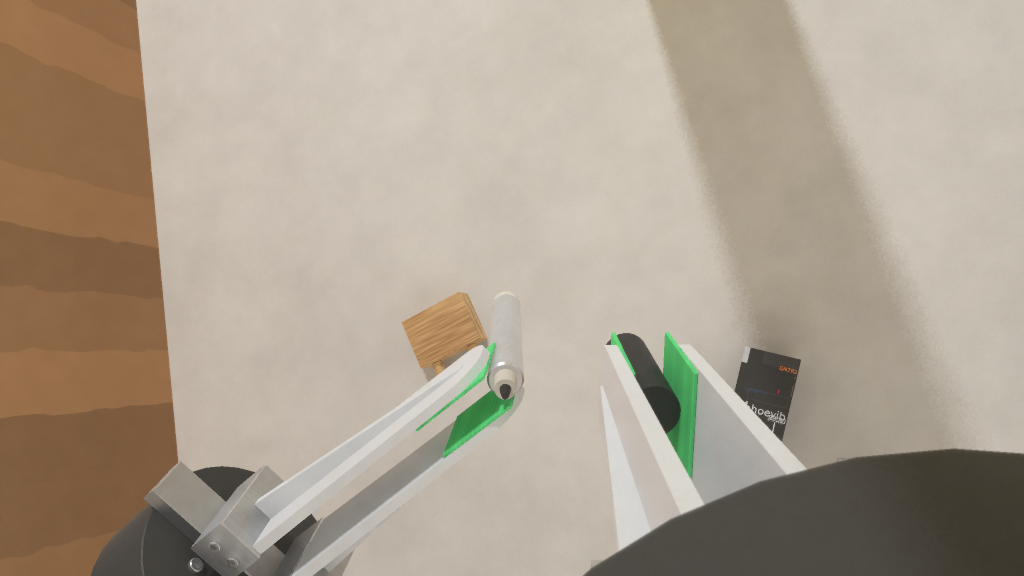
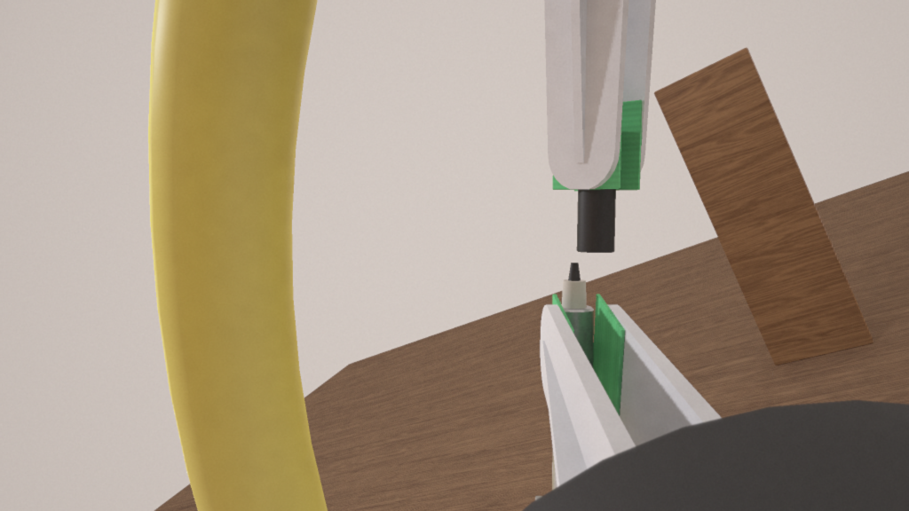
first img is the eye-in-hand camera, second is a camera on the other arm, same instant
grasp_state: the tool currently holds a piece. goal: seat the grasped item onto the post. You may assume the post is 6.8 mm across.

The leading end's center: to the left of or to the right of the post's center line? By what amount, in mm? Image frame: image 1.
34.3 mm right
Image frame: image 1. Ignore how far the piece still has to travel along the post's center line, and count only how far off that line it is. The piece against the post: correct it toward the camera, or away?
away
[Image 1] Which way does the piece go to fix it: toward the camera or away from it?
Away from the camera, 5.6 mm.
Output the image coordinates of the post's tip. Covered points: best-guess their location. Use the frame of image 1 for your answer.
(505, 396)
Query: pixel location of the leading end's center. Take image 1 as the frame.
(625, 353)
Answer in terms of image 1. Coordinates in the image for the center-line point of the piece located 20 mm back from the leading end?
(638, 380)
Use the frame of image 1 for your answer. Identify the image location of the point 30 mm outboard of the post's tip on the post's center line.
(504, 444)
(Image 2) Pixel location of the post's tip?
(574, 262)
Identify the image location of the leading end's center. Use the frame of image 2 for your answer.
(595, 251)
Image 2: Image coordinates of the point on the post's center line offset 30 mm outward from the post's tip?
(576, 152)
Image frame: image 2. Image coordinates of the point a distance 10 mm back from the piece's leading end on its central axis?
(596, 220)
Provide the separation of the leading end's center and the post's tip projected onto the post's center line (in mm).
0.7
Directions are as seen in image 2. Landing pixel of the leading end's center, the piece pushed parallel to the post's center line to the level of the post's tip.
(595, 253)
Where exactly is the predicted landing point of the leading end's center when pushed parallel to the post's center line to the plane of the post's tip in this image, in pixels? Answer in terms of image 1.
(624, 352)
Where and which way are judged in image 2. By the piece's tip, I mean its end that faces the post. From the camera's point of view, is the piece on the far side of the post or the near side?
The far side
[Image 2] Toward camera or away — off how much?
34.2 mm away from the camera.
